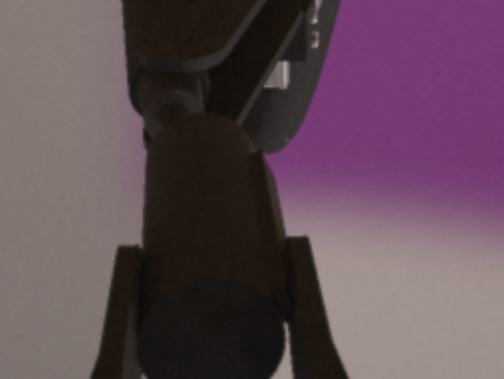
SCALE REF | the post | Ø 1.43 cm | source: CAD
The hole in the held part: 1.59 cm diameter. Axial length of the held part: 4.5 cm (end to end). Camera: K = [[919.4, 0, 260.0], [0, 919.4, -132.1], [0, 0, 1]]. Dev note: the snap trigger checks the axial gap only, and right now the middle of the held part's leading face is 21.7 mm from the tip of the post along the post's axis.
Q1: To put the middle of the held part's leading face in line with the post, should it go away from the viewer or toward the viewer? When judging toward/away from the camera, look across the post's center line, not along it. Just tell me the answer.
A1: away

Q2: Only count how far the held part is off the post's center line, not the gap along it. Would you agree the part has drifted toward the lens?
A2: Yes

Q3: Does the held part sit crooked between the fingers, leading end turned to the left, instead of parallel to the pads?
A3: yes

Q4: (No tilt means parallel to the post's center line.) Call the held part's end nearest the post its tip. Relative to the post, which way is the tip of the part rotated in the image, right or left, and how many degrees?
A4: Right, 4 degrees
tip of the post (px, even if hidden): (177, 138)
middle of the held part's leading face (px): (200, 161)
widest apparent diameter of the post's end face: 21 px
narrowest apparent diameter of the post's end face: 19 px
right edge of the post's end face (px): (188, 136)
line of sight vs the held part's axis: 31°
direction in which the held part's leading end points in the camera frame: [-0.10, -0.23, 0.97]
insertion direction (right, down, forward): [-0.17, -0.22, 0.96]
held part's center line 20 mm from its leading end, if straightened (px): (214, 228)
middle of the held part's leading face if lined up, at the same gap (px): (187, 198)
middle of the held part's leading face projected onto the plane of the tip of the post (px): (189, 105)
